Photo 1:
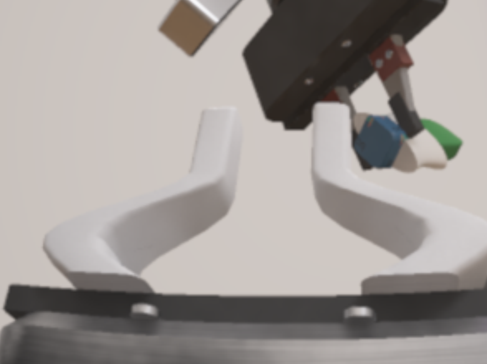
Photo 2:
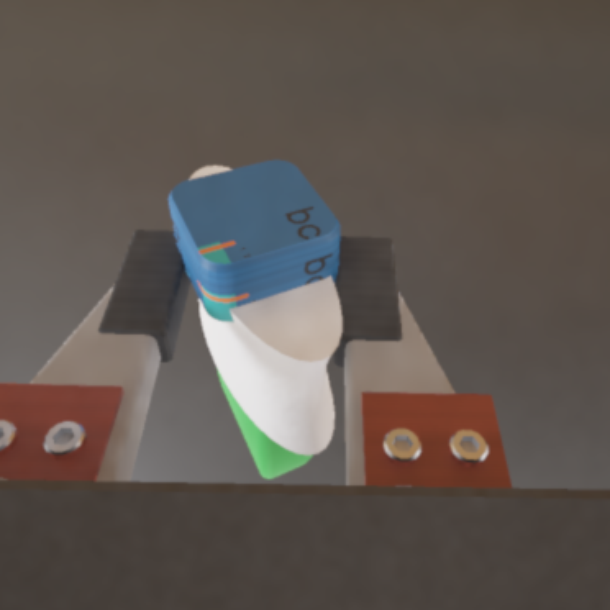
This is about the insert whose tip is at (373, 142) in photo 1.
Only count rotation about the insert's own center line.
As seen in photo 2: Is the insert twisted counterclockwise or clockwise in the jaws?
Counterclockwise

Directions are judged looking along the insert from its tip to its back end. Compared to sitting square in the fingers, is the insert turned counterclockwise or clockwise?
Counterclockwise

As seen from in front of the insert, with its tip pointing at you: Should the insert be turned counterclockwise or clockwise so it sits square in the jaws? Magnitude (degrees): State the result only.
Clockwise, 27°
